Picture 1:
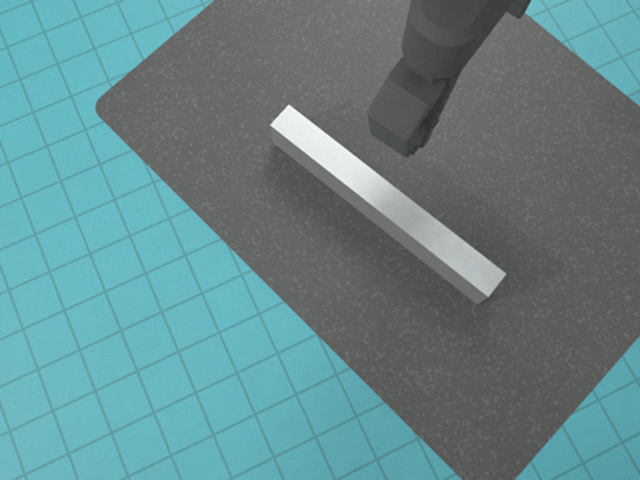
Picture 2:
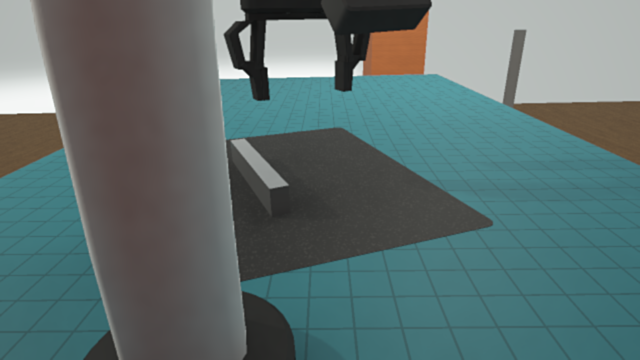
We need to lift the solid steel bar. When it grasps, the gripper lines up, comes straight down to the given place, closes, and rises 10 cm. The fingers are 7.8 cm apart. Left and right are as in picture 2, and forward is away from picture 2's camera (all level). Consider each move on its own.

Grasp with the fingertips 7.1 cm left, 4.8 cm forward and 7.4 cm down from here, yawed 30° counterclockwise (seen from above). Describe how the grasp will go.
It slips out as the fingers close.

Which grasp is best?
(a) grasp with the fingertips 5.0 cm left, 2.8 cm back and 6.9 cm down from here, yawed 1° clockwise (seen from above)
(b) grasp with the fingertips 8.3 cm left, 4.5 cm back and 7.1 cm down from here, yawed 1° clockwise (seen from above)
(a)

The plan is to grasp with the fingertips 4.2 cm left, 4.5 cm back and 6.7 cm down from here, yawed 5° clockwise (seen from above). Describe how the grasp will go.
It's held firmly, and lifts cleanly.

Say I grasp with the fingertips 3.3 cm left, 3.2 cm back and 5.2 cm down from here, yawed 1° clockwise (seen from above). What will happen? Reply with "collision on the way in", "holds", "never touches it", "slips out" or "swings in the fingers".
never touches it

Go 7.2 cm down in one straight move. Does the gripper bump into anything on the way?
Yes

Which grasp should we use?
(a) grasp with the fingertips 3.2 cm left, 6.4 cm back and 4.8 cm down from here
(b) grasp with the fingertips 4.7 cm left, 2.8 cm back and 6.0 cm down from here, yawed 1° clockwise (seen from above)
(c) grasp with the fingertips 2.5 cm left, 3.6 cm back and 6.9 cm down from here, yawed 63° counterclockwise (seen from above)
(b)

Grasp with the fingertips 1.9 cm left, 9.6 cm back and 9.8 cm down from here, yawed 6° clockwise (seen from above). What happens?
A finger hits the table on the way in.

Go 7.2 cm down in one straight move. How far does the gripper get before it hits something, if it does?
About 5.7 cm

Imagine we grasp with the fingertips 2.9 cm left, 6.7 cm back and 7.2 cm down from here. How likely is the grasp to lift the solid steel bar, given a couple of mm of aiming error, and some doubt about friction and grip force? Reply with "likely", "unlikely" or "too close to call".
likely
